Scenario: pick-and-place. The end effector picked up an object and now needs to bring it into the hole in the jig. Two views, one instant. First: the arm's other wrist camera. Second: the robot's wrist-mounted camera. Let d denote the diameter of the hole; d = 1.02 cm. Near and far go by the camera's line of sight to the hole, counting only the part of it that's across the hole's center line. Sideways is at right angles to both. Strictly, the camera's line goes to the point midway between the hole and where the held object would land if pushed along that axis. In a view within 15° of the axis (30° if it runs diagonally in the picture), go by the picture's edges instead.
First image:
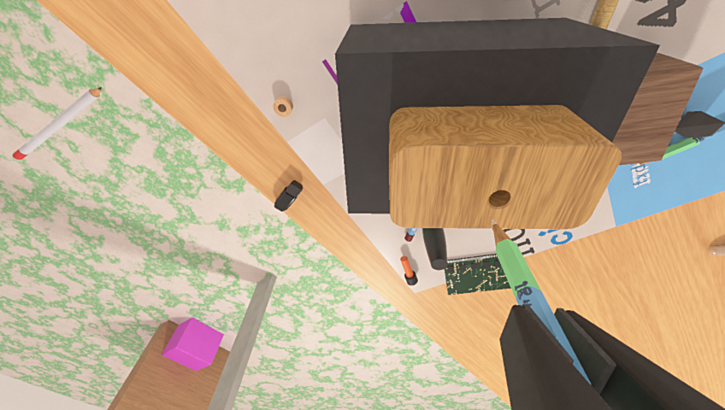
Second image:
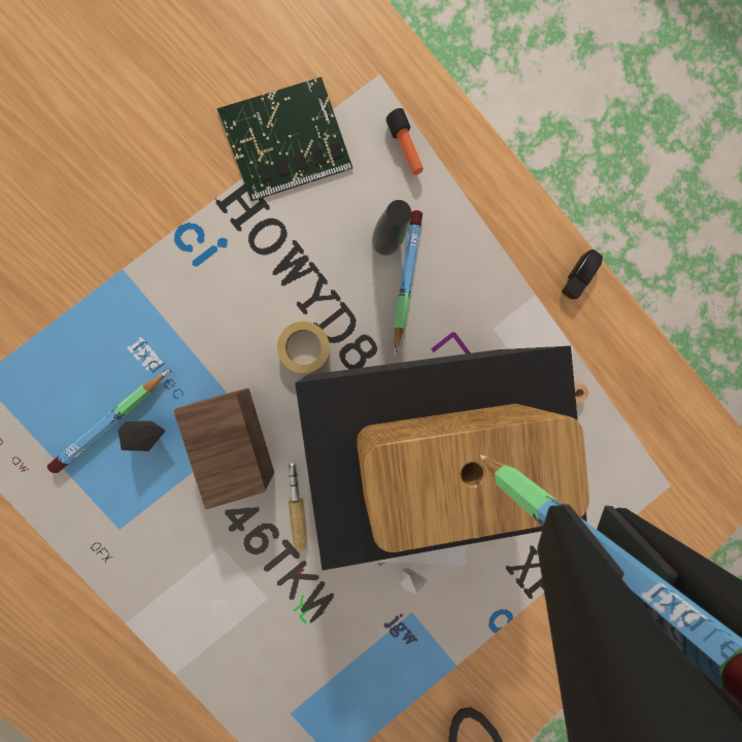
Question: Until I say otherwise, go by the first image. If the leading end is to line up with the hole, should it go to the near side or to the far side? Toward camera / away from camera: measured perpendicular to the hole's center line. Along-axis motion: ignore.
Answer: near side
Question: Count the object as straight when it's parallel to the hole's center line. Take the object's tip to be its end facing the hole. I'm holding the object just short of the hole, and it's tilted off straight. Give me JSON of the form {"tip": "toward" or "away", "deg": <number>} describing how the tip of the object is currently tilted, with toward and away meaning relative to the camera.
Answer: {"tip": "away", "deg": 6}
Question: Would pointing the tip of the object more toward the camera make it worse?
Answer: No
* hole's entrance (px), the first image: (500, 199)
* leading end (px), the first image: (492, 219)
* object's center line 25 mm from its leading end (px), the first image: (508, 253)
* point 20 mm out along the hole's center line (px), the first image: (514, 227)
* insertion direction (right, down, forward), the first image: [0.05, -0.61, 0.79]
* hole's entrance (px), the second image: (472, 474)
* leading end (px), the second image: (480, 456)
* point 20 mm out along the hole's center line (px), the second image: (492, 490)
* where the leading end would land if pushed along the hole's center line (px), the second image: (476, 453)
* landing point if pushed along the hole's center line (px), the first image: (490, 214)
